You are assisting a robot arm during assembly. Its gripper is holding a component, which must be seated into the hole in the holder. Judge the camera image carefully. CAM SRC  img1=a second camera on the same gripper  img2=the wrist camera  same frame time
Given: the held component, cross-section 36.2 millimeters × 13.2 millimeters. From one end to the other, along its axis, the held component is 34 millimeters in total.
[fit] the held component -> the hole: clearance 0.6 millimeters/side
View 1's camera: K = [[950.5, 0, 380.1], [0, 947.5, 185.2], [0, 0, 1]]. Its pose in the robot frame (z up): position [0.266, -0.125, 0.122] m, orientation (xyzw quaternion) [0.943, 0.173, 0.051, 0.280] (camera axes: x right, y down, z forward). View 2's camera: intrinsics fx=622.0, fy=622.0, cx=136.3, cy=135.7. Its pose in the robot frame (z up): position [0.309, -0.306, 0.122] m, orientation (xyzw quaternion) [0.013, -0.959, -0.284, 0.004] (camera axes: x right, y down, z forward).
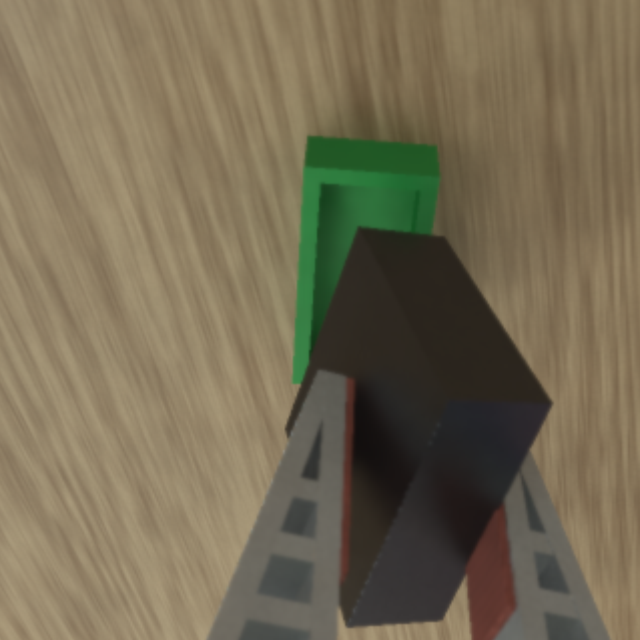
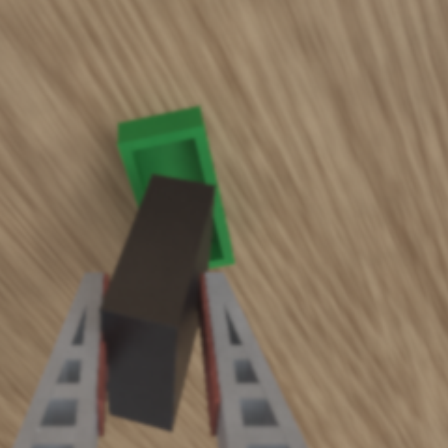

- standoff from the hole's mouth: 10.5 mm
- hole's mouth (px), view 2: [180, 208]
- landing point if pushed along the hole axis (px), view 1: [362, 289]
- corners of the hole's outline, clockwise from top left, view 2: [131, 150], [194, 137], [224, 259], [167, 269]
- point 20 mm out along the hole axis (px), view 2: [185, 269]
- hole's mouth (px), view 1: [360, 288]
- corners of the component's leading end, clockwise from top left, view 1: [357, 225], [444, 236], [365, 430], [284, 428]
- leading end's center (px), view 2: [181, 238]
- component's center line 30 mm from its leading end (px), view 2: [144, 357]
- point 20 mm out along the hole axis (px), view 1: [357, 381]
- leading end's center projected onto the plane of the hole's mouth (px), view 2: [178, 207]

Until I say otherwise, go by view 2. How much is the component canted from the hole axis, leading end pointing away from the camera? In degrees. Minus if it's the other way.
-5

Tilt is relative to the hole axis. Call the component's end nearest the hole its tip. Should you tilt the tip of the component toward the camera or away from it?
away

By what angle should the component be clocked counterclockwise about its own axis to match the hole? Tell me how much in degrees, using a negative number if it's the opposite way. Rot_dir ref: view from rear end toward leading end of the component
14

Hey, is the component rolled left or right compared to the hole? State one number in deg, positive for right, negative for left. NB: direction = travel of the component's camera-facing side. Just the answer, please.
14
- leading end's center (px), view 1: [361, 335]
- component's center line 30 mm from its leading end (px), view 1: [433, 495]

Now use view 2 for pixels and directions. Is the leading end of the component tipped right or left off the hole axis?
right
